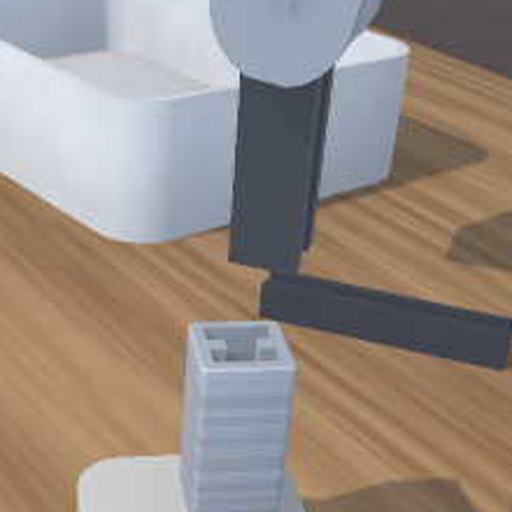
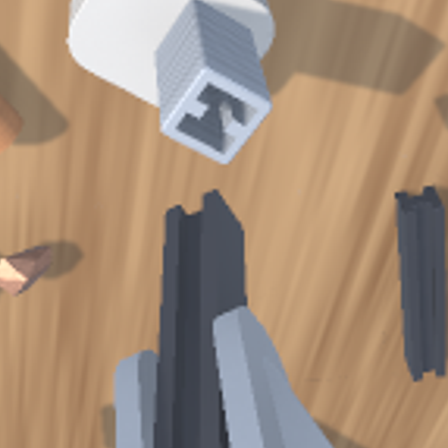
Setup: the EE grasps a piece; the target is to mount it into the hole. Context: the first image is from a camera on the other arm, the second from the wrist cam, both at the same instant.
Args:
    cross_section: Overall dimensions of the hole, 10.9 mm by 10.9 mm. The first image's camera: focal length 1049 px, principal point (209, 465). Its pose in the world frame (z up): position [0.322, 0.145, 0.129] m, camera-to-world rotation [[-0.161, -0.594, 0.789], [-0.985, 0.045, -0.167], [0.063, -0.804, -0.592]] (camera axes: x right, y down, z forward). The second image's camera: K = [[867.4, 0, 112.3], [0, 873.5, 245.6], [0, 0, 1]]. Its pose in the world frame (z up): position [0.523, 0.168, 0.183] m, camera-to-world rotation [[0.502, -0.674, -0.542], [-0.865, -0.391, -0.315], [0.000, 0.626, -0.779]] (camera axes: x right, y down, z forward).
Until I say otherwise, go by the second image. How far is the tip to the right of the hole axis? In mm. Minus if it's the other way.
-4.7
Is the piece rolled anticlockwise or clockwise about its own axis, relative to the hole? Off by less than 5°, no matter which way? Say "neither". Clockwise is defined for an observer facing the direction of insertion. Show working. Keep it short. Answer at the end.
Across its tip, its midline runs from (179, 228) to (230, 207)
Matched to the hole, that would run from (188, 235) to (221, 199)
So it's rolled about 27° clockwise
Answer: clockwise
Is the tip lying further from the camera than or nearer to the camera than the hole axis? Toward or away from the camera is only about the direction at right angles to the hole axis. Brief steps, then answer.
The second image: tip at (204, 218), hole at (216, 119)
The first image: tip at (270, 253), hole at (241, 343)
Let g be the gap along the axis, d the offset away from the second image's camera, and s the offset to the right in the second image
s ≈ -4.7 mm
In the second image it looks 15.7 mm out along the axis: 0.52 g + 0.85 d + 0.02 s = 15.7
In the first image it looks 13.0 mm out along the axis: 0.87 g - 0.28 d + 0.4 s = 13.0
Solving: g = 19.3 mm, d = 6.8 mm
Answer: further
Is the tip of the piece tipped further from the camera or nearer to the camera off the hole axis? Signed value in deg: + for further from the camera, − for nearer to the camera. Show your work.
If it were straight, the piece would be seen about 37° from end-on
It's seen about 41° from end-on
Its back end leans 41 - 37 = 4° further from the camera, so its tip points nearer to the camera
Answer: -4
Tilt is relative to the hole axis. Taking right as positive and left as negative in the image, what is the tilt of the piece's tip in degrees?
5°
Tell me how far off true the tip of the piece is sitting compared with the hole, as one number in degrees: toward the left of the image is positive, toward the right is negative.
-5°
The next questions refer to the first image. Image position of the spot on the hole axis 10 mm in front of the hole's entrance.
(247, 286)
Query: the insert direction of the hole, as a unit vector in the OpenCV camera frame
[-0.06, 0.80, 0.59]
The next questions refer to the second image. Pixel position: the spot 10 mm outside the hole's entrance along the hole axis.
(221, 149)
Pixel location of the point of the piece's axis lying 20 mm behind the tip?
(204, 304)
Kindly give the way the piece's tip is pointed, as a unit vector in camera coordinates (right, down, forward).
[0.08, -0.68, 0.73]
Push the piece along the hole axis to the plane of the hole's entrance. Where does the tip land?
(196, 155)
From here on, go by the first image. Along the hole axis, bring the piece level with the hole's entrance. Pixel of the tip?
(258, 370)
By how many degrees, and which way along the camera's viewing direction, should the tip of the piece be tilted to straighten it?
6° toward the camera
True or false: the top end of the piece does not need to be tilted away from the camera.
False
